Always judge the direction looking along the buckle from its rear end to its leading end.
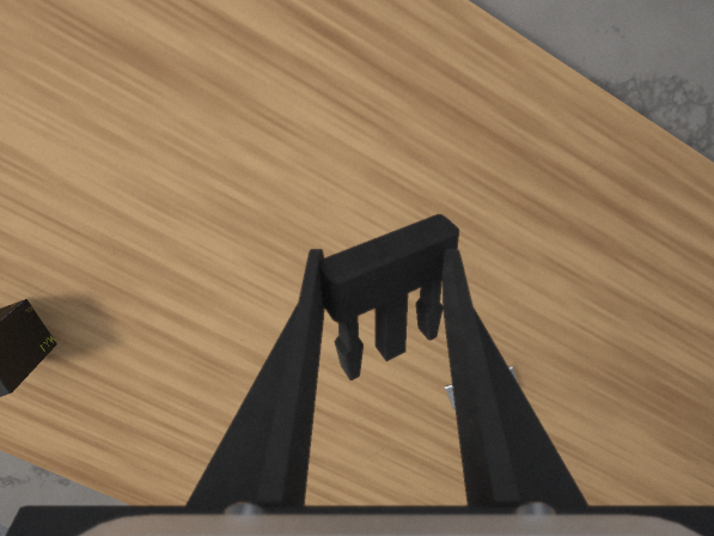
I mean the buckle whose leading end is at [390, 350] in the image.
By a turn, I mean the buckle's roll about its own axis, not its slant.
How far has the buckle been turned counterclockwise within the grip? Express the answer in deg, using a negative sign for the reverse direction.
31
